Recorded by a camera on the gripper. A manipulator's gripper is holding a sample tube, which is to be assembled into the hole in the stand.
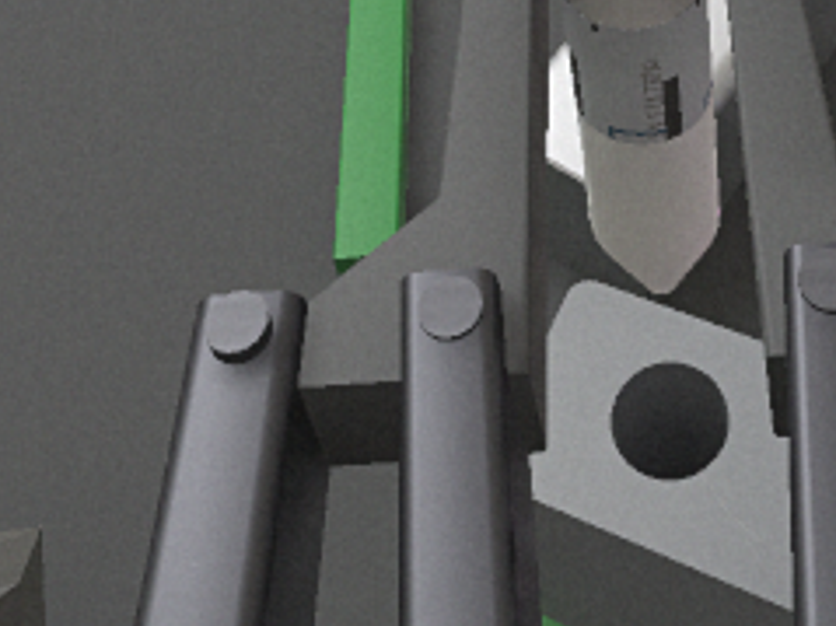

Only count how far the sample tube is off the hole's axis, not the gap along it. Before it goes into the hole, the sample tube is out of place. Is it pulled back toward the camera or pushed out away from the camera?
Pulled back

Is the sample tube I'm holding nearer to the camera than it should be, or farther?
It's nearer than it should be.

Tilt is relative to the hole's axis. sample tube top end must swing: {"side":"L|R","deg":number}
{"side":"L","deg":2}

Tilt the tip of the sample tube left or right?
Right

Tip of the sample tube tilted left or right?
Left

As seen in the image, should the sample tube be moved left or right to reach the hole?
Left
